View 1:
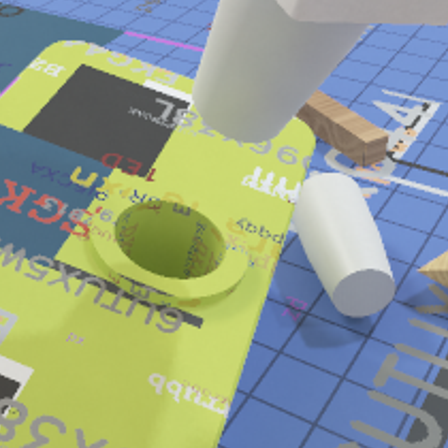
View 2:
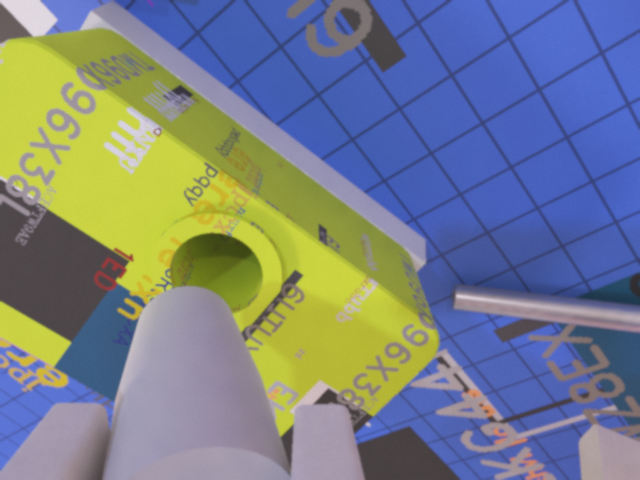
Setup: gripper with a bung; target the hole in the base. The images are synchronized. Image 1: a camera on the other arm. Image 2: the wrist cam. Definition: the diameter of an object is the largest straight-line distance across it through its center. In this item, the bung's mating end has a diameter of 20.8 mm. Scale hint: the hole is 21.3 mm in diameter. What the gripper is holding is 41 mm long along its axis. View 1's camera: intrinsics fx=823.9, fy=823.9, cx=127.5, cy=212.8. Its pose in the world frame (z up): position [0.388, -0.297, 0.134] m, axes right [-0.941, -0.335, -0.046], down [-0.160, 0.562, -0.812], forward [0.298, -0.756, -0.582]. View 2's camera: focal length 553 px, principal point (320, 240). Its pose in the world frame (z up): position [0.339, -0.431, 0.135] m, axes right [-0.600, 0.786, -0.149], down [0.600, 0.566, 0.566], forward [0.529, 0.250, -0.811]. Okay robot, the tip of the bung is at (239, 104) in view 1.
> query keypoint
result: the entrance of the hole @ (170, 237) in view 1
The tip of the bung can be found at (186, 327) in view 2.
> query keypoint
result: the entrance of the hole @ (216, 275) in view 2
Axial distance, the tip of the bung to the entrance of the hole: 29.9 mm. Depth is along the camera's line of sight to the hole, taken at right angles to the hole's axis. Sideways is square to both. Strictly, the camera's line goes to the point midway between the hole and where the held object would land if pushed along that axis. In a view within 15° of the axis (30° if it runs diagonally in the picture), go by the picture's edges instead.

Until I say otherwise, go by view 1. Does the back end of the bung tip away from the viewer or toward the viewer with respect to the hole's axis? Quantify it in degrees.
toward, 12.1°
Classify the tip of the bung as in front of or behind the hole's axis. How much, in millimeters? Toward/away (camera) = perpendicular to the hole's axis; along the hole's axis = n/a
behind, 3 mm
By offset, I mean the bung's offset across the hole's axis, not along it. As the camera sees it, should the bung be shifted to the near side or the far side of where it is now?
the near side
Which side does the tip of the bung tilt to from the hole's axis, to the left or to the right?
left
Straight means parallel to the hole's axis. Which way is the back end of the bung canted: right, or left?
It's canted right.
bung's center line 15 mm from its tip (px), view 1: (275, 38)
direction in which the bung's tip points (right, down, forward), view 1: [-0.26, 0.56, 0.79]
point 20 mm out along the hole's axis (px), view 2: (199, 322)
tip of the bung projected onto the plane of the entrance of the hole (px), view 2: (215, 255)
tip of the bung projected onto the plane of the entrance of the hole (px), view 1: (195, 236)
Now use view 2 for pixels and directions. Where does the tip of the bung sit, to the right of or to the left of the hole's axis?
left
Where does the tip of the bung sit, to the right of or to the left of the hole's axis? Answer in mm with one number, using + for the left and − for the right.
2
